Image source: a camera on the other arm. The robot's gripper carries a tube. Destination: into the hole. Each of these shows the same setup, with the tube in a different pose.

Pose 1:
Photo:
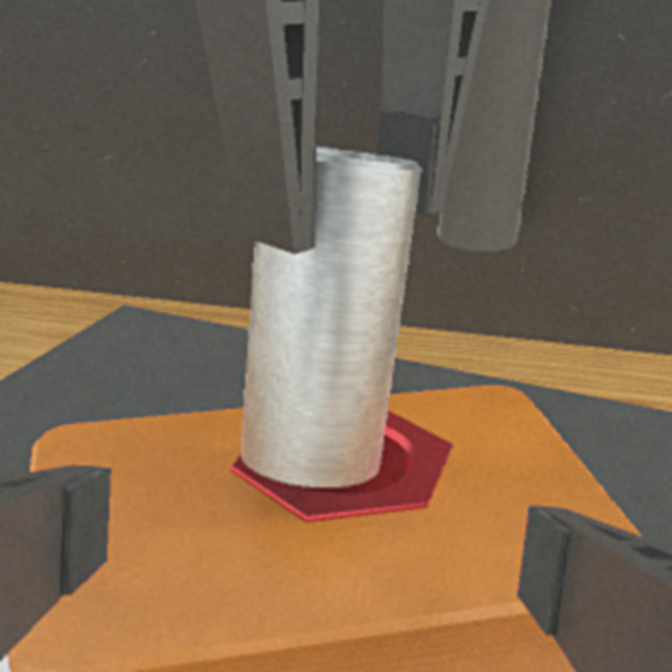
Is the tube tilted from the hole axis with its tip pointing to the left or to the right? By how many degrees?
Left, 6°
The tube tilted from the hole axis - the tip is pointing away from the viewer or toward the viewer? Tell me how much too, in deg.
Toward, 10°
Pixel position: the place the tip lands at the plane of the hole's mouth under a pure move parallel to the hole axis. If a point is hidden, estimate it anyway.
(310, 485)

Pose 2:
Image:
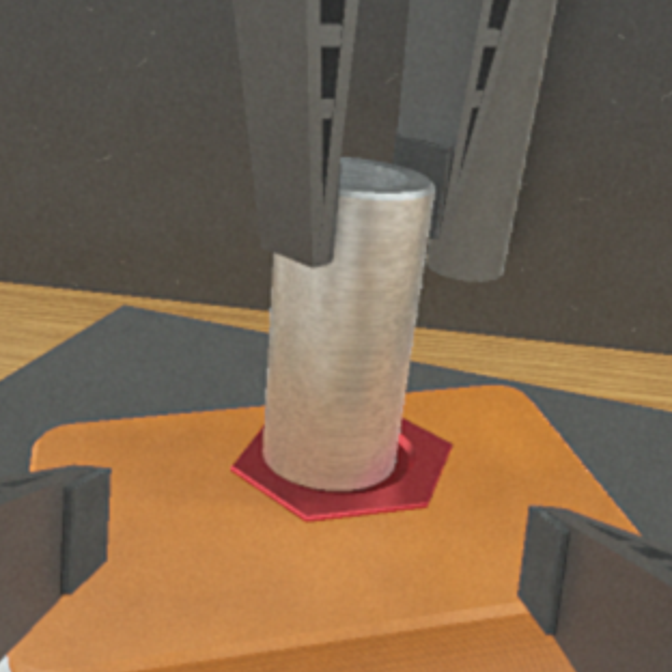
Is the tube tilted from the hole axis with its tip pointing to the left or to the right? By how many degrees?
Left, 5°
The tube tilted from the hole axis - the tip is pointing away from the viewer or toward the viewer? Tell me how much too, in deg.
Toward, 2°
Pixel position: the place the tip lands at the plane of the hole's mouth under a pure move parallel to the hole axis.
(329, 462)

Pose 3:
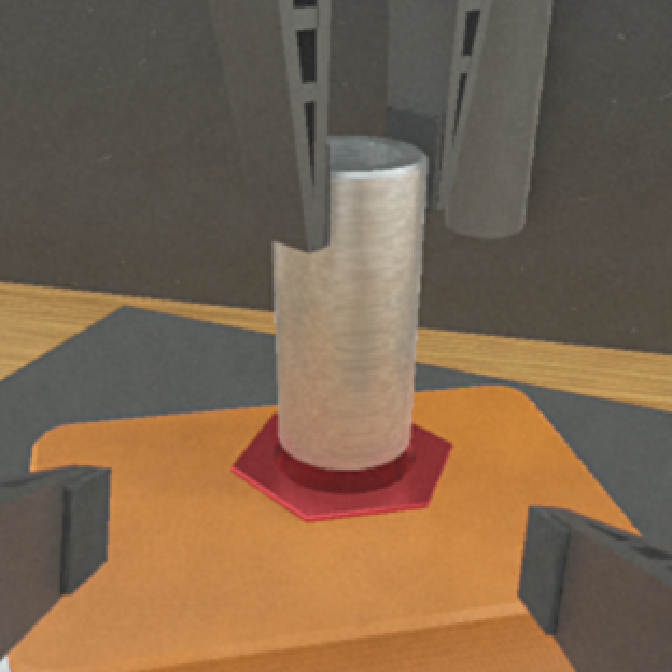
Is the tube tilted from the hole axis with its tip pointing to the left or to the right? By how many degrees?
0°
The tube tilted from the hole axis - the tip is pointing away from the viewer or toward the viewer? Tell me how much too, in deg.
0°
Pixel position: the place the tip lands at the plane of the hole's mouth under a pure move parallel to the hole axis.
(344, 454)

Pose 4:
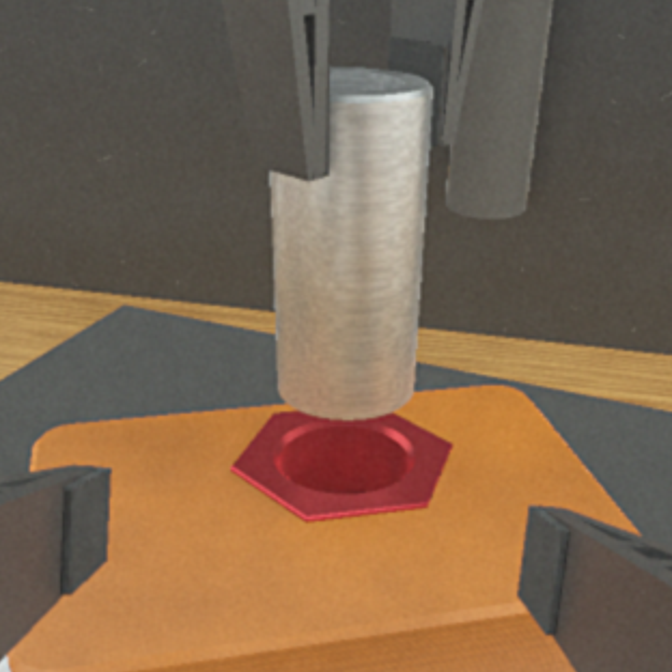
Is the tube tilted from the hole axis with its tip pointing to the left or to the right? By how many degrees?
0°
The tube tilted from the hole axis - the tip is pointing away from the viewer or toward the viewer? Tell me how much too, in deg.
0°
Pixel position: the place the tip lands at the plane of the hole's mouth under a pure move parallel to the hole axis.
(344, 454)

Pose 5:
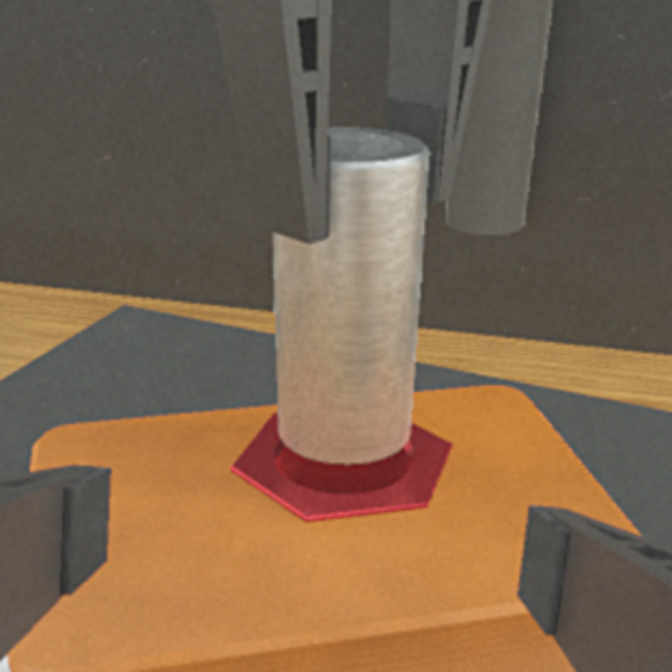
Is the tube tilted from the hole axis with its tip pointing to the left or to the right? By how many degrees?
0°
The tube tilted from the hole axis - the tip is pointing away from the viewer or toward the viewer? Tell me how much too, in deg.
0°
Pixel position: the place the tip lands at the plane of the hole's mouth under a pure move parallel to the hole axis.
(344, 454)

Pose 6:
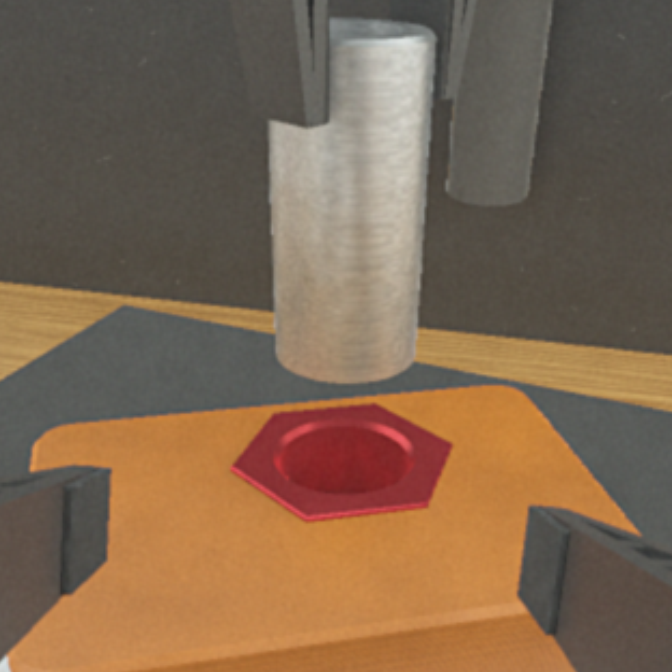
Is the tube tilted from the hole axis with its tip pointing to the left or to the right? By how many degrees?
0°
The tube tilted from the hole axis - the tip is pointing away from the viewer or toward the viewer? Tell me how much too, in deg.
0°
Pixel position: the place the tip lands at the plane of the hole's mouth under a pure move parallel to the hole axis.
(344, 454)

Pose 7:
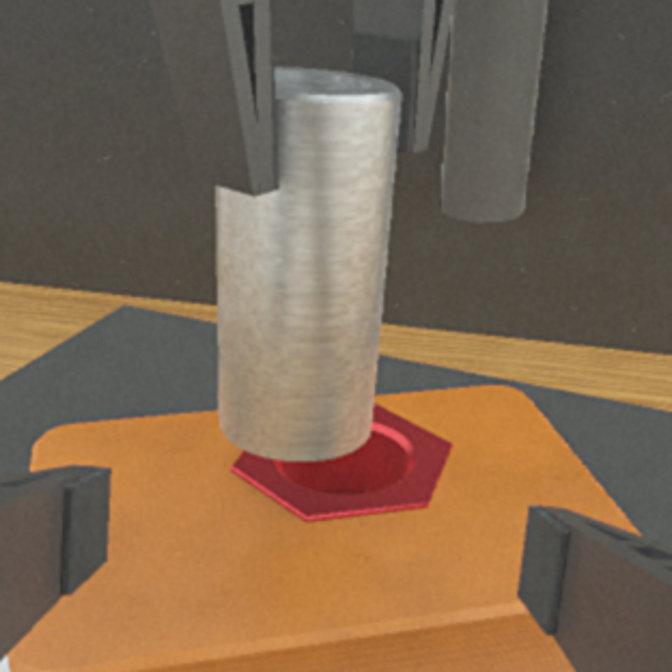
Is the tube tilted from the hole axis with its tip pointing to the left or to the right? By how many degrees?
Left, 3°
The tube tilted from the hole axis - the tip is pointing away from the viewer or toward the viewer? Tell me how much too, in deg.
Toward, 2°
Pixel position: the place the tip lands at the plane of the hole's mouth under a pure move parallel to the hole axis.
(297, 509)

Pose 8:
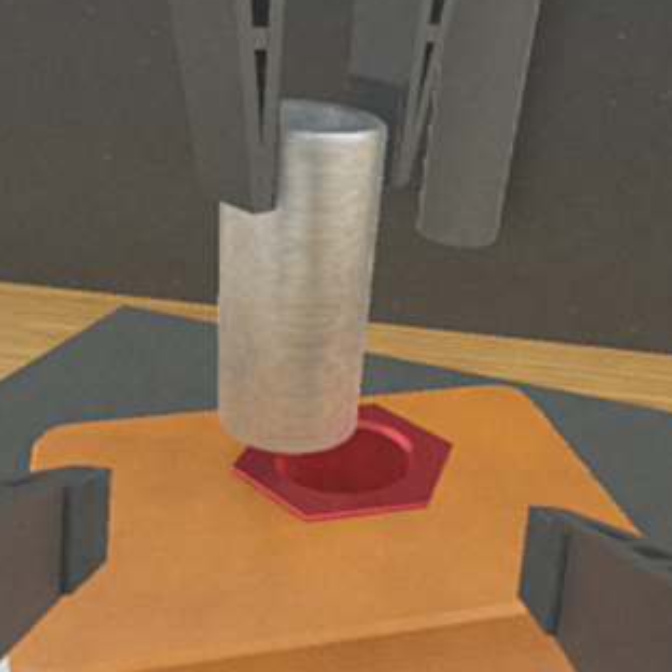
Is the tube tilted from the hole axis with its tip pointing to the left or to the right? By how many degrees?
Left, 4°
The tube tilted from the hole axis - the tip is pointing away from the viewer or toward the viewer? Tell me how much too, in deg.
Toward, 1°
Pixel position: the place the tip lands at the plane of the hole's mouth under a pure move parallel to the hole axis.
(289, 467)
